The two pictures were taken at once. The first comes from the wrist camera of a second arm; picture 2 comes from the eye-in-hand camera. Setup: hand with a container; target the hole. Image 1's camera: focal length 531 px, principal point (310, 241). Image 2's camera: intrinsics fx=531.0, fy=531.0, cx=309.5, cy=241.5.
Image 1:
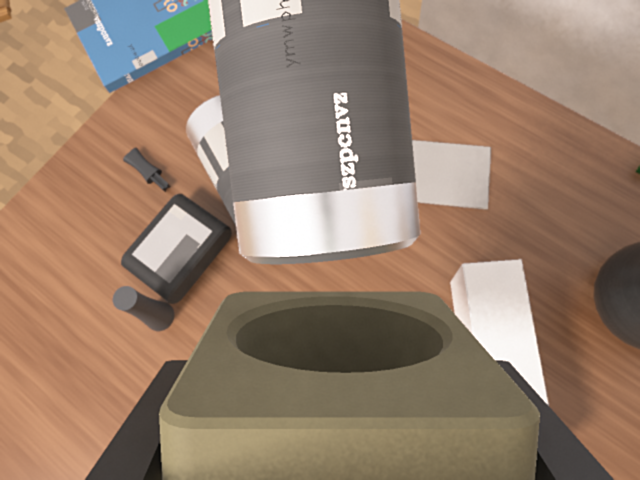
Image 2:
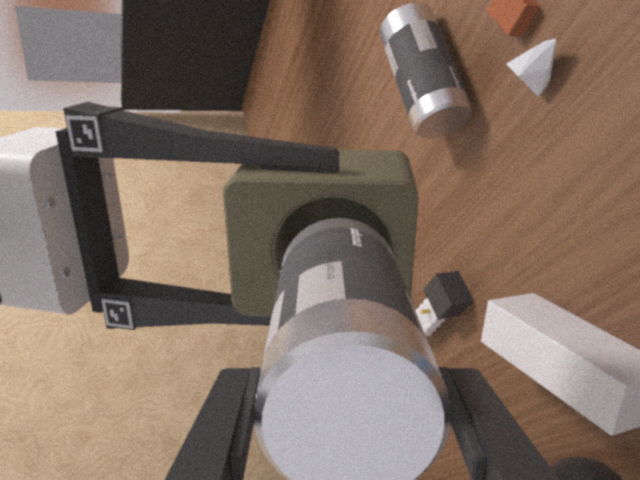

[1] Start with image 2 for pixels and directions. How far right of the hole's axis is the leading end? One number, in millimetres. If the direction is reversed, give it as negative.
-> 2.8
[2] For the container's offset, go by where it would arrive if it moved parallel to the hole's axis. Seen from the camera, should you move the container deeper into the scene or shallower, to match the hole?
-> Deeper
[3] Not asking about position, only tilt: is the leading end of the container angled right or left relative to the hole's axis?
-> left
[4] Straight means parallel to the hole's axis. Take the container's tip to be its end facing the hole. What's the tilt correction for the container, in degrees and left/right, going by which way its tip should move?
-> 4° right
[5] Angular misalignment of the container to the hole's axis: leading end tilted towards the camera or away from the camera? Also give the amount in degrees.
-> 7° away
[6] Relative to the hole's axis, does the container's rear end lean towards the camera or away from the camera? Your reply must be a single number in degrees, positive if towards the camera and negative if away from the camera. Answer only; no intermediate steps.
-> 7
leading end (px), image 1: (330, 250)
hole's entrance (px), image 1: (338, 326)
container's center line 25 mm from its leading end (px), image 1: (318, 145)
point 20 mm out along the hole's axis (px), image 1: (339, 244)
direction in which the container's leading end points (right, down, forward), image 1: [0.11, 0.99, 0.09]
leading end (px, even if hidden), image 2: (338, 271)
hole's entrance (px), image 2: (333, 255)
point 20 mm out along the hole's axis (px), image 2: (330, 277)
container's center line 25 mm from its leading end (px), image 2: (340, 297)
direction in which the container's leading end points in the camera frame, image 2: [0.02, -0.30, 0.95]
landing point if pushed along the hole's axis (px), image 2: (340, 251)
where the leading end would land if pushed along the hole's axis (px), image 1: (329, 322)
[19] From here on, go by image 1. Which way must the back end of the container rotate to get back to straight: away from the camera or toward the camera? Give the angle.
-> Toward the camera, 4°
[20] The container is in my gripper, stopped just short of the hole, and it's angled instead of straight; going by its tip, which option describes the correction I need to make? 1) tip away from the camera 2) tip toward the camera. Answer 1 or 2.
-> 1
